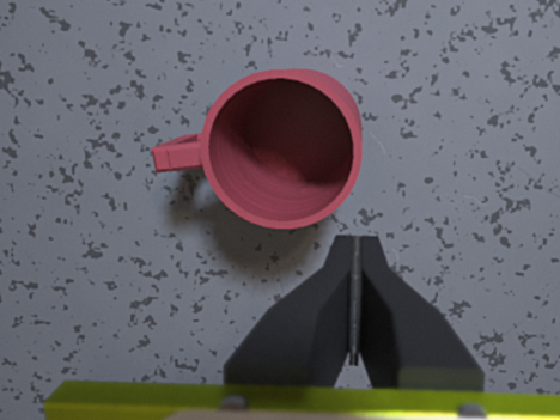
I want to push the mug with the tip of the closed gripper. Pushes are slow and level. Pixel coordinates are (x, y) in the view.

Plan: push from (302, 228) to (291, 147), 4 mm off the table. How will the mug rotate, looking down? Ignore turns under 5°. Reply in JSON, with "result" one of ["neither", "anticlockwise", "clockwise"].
{"result": "neither"}
